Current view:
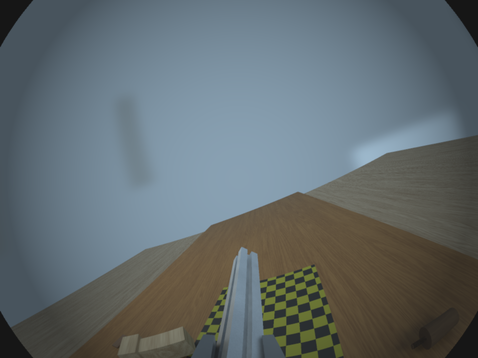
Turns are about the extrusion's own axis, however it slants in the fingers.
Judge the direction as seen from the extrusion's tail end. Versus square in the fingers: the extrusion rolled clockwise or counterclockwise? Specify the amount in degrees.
clockwise, 26°
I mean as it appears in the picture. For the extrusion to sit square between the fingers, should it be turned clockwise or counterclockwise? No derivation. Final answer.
counterclockwise
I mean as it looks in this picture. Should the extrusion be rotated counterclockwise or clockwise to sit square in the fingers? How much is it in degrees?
counterclockwise, 26°
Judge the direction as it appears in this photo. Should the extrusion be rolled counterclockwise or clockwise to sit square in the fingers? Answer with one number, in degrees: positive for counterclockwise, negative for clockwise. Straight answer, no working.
26
